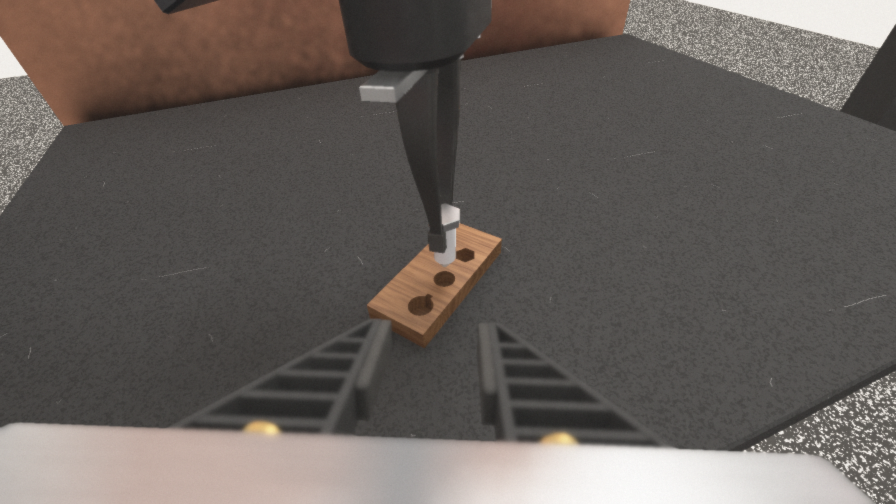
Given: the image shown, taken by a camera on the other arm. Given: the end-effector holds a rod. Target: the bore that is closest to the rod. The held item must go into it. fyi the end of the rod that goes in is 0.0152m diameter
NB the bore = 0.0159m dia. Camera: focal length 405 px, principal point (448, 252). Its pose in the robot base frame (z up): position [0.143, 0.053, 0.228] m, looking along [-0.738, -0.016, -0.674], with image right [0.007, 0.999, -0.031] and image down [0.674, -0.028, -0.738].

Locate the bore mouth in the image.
(444, 278)

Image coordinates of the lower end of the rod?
(444, 265)

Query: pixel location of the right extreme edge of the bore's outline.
(455, 278)

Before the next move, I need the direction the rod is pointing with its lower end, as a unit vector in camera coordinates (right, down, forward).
[0.00, 0.72, 0.70]

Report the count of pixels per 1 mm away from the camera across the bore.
1.0

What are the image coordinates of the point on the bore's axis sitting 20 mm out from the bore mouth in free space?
(443, 258)

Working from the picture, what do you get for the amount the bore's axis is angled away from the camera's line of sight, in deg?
44°

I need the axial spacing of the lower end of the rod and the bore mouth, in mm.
9 mm

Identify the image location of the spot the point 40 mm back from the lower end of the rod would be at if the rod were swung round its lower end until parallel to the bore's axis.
(442, 221)

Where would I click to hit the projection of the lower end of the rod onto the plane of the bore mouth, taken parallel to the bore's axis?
(445, 274)

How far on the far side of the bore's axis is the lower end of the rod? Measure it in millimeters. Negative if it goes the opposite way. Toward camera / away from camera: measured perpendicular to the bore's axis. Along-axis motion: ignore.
4

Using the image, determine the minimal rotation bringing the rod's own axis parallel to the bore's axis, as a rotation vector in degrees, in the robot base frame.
[2, -2, 0]

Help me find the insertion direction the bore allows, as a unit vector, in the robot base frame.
[0.00, 0.00, -1.00]

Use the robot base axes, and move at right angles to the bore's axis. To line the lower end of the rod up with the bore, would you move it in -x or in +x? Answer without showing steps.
+x

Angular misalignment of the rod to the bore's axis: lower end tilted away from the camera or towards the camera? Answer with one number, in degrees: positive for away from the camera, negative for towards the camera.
2

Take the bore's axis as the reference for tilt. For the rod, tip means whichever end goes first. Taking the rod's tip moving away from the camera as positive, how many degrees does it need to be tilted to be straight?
-2°
